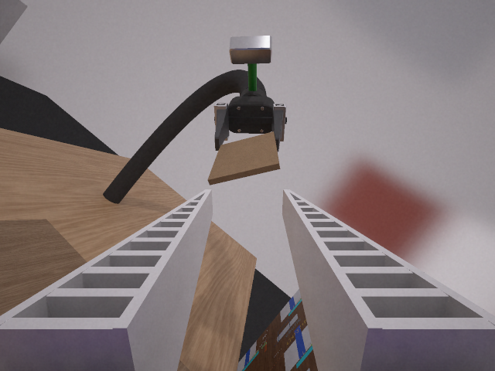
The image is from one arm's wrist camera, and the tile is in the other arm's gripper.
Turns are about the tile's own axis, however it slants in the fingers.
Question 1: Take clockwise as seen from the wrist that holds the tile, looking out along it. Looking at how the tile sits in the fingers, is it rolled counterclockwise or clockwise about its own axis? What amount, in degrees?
15.5 deg clockwise
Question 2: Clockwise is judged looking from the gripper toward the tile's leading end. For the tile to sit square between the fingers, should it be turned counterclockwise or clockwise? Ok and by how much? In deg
15.5 deg counterclockwise
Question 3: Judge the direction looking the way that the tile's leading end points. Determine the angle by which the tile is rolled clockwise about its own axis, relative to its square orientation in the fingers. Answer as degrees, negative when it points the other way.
15.5
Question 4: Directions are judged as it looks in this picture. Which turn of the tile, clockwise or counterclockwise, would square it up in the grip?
Clockwise
